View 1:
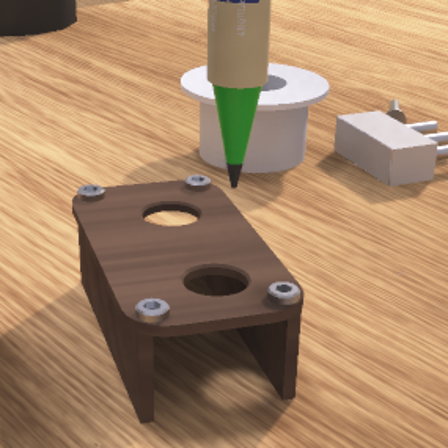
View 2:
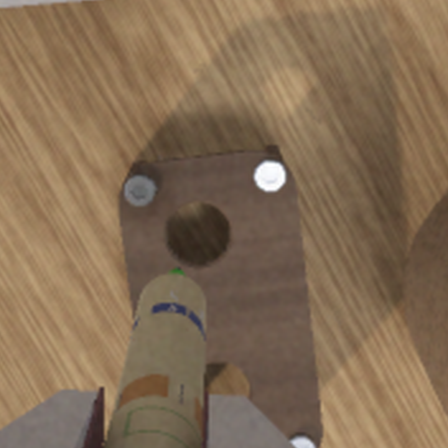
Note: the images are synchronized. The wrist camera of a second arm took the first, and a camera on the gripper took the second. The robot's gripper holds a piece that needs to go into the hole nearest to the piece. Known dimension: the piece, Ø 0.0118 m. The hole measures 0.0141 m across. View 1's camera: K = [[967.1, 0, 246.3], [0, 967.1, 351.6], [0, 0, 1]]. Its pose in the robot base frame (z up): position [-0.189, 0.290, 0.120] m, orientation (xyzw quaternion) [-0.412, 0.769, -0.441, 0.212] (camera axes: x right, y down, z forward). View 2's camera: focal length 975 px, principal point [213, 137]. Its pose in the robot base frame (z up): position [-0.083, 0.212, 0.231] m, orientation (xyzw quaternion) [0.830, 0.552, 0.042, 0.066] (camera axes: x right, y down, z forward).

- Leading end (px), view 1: [234, 187]
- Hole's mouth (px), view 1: [215, 279]
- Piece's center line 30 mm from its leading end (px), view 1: [238, 38]
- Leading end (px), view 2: [177, 269]
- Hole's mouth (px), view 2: [198, 234]
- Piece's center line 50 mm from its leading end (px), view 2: [164, 368]
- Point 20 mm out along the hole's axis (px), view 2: [196, 260]
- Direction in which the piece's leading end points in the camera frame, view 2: [0.00, -0.16, 0.99]
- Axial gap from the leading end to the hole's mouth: 0.020 m
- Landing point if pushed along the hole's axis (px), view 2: [181, 242]
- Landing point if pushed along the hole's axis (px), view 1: [231, 274]

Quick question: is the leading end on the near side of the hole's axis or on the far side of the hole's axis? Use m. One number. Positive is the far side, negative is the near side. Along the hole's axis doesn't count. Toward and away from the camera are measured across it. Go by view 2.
0.002

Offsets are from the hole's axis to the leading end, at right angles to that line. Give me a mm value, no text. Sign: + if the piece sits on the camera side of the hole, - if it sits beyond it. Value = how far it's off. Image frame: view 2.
-2
